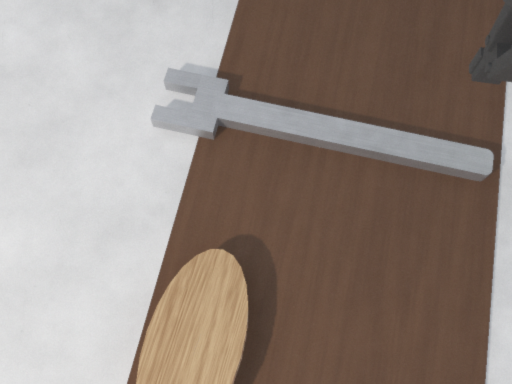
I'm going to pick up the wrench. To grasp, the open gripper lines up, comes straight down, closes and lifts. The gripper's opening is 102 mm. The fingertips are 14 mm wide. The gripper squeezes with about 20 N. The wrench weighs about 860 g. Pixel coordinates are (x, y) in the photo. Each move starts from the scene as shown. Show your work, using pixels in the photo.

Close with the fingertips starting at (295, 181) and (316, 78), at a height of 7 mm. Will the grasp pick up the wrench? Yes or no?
Way in: clear.
The fingers overlap it by 7 mm from their tips.
Width at the pads: 23 mm
Once gripped, the pads press on it head-on.
Weight: about 860 g
Center of mass: (305, 127), 0 mm horizontally from the middle of where it's gripped
The pads can hold that.
Answer: Yes

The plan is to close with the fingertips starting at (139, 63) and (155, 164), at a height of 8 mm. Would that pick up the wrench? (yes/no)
Way in: clear.
The fingers overlap it by 6 mm from their tips.
They meet a corner or a slope.
That's too steep for friction to hold.
Answer: no

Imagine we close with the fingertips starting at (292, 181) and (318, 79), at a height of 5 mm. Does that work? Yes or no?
Way in: clear.
The fingers overlap it by 9 mm from their tips.
Width at the pads: 23 mm
Once gripped, the pads press on it head-on.
Weight: about 860 g
Center of mass: (305, 127), 1 mm horizontally from the middle of where it's gripped
The pads can hold that.
Answer: Yes
